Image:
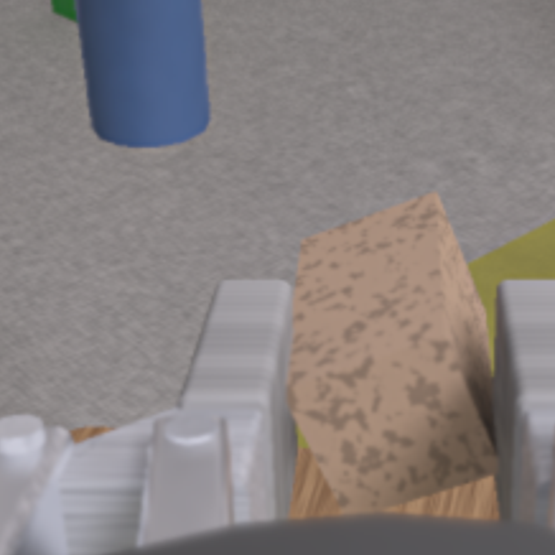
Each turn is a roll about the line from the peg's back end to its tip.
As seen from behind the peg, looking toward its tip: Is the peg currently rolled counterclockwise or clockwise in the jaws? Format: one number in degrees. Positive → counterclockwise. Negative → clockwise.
21
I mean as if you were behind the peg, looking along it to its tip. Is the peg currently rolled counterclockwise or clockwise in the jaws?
Counterclockwise
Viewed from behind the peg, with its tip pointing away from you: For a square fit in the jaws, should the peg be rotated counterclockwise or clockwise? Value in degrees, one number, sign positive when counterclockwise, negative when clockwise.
-21
